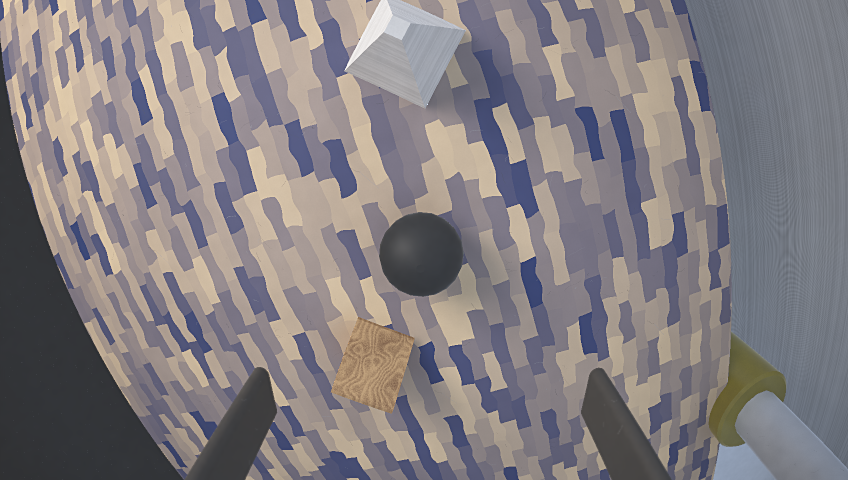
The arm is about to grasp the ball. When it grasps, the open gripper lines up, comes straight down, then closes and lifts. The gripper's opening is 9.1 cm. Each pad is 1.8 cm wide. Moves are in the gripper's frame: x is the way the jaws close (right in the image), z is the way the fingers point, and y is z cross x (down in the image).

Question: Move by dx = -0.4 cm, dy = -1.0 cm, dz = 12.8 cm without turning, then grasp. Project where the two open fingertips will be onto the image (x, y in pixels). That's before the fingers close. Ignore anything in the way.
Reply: [342, 239] and [503, 239]

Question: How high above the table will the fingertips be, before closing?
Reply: 2.7 cm

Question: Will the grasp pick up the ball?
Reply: Yes.
